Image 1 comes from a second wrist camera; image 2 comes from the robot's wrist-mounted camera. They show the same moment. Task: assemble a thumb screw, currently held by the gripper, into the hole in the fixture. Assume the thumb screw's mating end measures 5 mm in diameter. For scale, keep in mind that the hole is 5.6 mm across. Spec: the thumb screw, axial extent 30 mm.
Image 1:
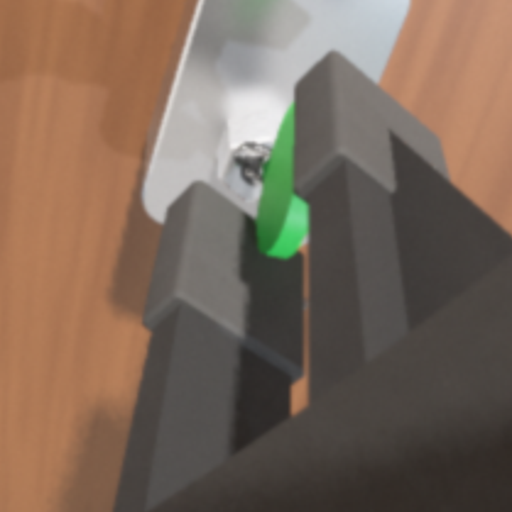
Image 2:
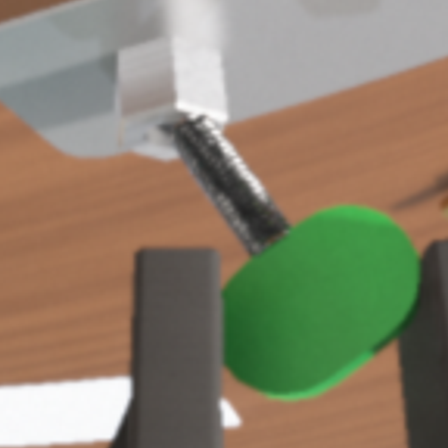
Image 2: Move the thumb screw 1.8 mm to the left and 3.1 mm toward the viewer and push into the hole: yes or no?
No. That move goes the wrong way. Tilt the thumb screw's tail end 25° to the left and 8° away from the viewer, pivoting on its tip. Move the thumb screw 1.8 mm to the left and 3.1 mm away from the viewer. Then guide it straight in.

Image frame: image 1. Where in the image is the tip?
(249, 156)

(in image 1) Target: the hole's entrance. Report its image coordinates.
(258, 171)

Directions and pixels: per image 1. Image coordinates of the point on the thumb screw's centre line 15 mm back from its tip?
(275, 169)

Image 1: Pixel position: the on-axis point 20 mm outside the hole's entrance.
(268, 251)

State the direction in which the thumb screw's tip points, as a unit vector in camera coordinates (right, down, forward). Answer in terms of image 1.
[-0.28, -0.05, 0.96]

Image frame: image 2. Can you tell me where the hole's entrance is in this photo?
(171, 135)

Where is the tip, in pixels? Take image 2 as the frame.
(189, 128)

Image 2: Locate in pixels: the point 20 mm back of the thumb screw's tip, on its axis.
(298, 277)

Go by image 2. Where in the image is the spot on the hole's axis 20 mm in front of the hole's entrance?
(187, 317)

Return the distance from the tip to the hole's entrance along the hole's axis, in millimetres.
1.1

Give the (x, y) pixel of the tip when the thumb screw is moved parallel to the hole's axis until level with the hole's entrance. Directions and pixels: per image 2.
(188, 119)

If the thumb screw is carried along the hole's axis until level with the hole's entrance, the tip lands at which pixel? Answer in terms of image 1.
(249, 152)

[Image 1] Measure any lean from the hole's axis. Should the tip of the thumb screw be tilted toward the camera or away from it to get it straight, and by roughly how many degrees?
Toward the camera, 23°
